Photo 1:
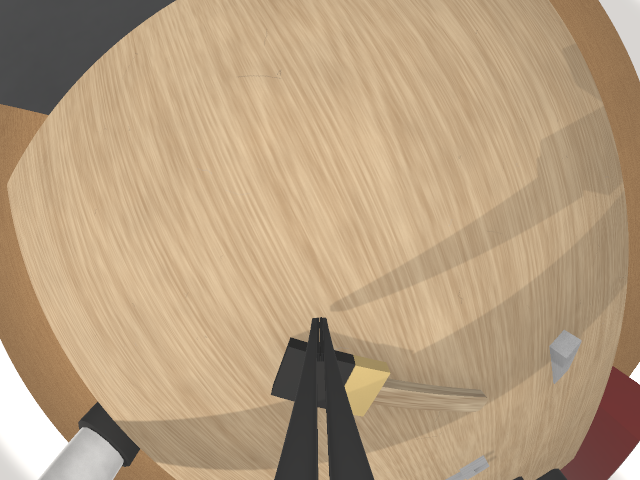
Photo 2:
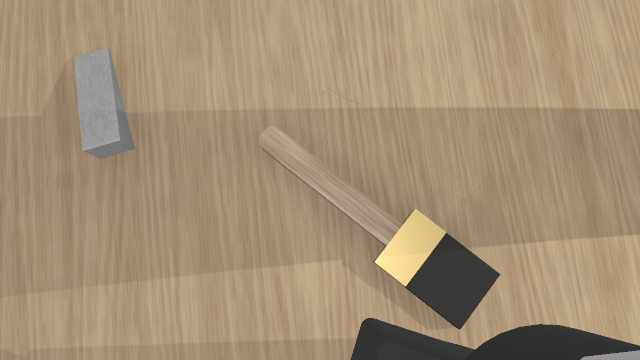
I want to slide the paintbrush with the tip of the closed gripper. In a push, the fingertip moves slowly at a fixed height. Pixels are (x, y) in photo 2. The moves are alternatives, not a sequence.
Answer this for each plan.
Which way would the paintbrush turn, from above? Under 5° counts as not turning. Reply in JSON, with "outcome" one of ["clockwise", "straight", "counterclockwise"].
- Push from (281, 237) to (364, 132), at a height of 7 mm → {"outcome": "clockwise"}
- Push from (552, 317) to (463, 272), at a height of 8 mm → {"outcome": "straight"}
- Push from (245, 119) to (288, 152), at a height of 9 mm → {"outcome": "straight"}
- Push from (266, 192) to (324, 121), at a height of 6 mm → {"outcome": "clockwise"}
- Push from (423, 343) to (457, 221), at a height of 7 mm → {"outcome": "counterclockwise"}
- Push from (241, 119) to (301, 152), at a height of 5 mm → {"outcome": "straight"}
